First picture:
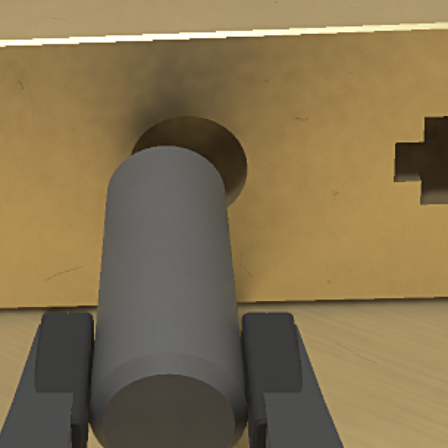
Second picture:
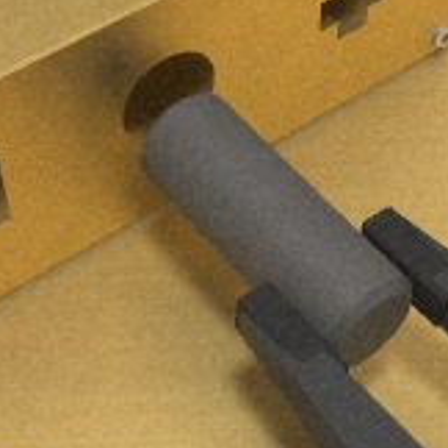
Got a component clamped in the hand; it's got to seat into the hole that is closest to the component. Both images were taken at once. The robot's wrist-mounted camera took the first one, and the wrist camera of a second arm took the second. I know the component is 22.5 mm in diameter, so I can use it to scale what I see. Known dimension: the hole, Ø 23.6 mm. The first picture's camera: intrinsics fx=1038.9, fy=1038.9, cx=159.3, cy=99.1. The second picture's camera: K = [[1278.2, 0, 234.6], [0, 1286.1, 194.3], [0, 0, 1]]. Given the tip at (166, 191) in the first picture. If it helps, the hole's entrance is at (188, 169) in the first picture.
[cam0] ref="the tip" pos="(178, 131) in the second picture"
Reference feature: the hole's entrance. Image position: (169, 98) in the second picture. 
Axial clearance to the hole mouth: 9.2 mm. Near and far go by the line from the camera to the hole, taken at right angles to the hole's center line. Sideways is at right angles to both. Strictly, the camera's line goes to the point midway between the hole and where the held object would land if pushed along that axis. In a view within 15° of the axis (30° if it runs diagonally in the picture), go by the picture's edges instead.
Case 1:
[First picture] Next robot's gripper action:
Swing the component's back end 2° to the left, pivoting on its tip. Move the component 4.1 mm to the right. Then push it straight in.
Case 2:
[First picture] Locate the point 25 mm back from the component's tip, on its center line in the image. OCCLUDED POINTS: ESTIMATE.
(166, 270)
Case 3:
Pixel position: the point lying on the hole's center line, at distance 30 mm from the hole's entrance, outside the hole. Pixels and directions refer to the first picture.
(185, 253)
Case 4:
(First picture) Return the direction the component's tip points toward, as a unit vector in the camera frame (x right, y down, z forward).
[0.00, -0.46, 0.89]
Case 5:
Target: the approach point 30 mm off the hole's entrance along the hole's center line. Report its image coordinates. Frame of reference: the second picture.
(253, 186)
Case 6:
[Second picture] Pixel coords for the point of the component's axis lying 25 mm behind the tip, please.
(253, 208)
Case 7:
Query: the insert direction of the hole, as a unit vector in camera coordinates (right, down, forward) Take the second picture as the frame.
[-0.59, -0.62, 0.52]
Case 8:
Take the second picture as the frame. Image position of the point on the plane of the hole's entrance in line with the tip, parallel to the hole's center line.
(153, 105)
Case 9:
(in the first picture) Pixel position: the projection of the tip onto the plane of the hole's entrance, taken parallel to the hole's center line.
(167, 168)
